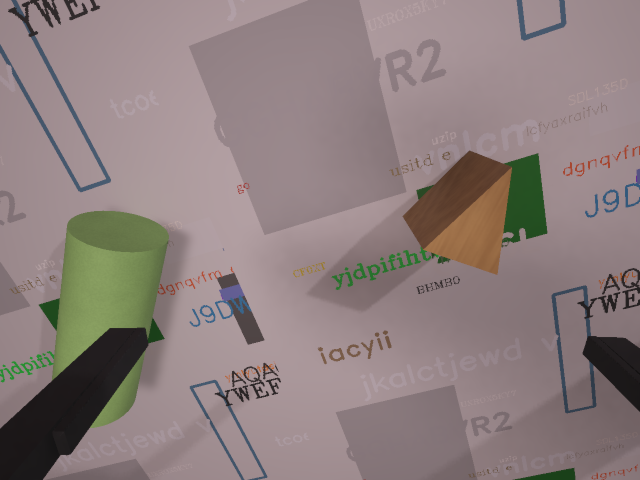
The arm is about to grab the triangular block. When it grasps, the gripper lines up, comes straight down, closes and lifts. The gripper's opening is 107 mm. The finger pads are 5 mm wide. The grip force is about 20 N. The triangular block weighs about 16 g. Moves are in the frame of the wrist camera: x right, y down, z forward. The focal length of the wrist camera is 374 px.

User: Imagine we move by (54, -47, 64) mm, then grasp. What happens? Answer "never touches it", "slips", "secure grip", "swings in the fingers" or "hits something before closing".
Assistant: secure grip
